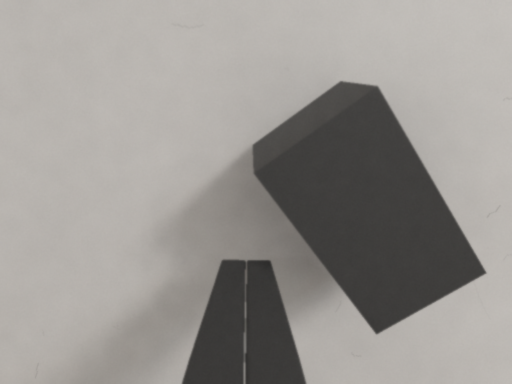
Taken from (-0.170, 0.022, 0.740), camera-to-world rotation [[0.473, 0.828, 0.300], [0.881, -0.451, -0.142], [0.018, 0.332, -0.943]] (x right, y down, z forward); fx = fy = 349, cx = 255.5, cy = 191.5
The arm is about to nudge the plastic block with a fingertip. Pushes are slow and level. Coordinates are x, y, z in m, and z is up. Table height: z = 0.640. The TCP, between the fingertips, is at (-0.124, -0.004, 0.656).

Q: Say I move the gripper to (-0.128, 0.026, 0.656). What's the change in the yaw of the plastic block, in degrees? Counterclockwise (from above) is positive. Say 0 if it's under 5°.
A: 0
